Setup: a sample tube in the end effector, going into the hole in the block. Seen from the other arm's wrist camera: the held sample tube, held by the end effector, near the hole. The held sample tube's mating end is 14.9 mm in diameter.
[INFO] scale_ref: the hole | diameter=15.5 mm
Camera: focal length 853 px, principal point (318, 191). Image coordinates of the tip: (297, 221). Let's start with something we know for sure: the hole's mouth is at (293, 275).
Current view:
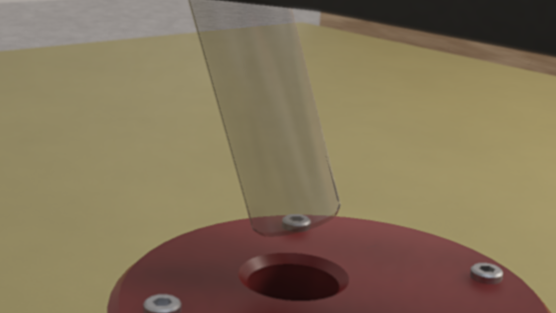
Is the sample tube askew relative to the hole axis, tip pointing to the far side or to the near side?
near side
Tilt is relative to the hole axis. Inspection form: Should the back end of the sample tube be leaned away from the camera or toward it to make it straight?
The back end should be leaned 6° toward the camera.
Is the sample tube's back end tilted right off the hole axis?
no
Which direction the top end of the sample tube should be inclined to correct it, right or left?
It should be inclined to the right.
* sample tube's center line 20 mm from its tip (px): (265, 101)
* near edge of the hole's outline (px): (292, 296)
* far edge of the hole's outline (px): (295, 256)
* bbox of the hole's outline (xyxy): [247, 256, 340, 296]
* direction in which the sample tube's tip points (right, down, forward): [0.24, 0.94, 0.24]
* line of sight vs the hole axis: 65°
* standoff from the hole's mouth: 9.7 mm
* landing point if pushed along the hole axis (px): (293, 275)
